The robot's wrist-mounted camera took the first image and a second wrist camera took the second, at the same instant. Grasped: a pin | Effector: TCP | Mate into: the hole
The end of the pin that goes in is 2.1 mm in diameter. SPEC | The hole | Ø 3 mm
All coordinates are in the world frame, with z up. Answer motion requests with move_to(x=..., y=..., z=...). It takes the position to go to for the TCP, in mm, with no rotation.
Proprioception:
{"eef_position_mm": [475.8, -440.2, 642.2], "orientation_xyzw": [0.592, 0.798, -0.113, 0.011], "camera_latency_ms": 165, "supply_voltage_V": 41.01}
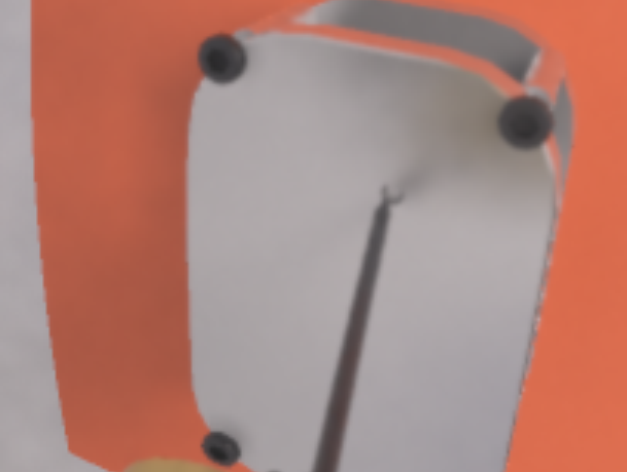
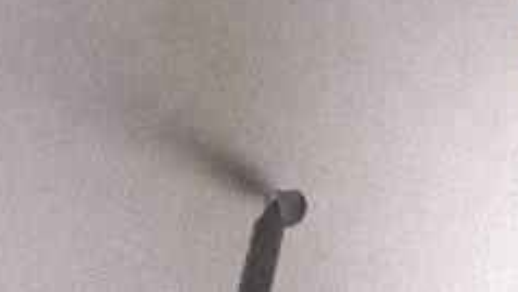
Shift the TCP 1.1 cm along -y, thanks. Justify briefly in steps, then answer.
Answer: Now at [475.8, -440.2, 642.2]
Move by [0.0, -11.0, 0.0]
x: 475.8 + 0.0 = 475.8
y: -440.2 - 11.0 = -451.2
z: 642.2 + 0.0 = 642.2
Answer: move_to(x=475.8, y=-451.2, z=642.2)
